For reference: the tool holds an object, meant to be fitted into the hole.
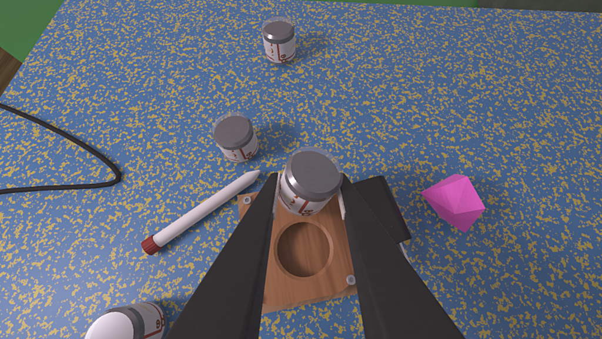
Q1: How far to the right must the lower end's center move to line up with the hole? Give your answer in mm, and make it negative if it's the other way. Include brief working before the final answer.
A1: Lower end at [301, 194], hole at [303, 248]
Gap along the axis ≈ 10.8 mm
Pushed straight in, it lands at [301, 199]
Its miss has a component of 2.1 px to the left
Scale that way ≈ 1.59 px/mm
Offset = 2.1 / 1.59 = 1.3 mm
Final answer: 1.3
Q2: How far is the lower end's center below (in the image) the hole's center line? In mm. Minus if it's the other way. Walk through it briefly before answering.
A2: Lower end at [301, 194], hole at [303, 248]
Gap along the axis ≈ 10.8 mm
Pushed straight in, it lands at [301, 199]
Its miss has a component of 48.9 px toward the top of the picture
Scale that way ≈ 1.6 px/mm
Offset = 48.9 / 1.6 = 30.6 mm
Final answer: -30.6
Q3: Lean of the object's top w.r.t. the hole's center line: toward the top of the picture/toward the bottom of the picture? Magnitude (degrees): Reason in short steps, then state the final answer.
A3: Lower end at [301, 194]
30 mm back along its center line: [314, 171]
If it were straight, that would be at [300, 177]
The difference has a component of 6.3 px toward the top of the picture
At about 1.86 px/mm, that's 6.3 / 1.86 = 3.4 mm
Its top leans asin(3.4 / 30) = 7° that way, so its lower end points toward the bottom of the picture
Final answer: up, 7°
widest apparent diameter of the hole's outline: 56 px
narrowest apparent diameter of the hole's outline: 53 px
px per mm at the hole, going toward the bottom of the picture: 1.7
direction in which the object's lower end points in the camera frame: [-0.23, 0.47, 0.85]
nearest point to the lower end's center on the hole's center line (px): [303, 246]
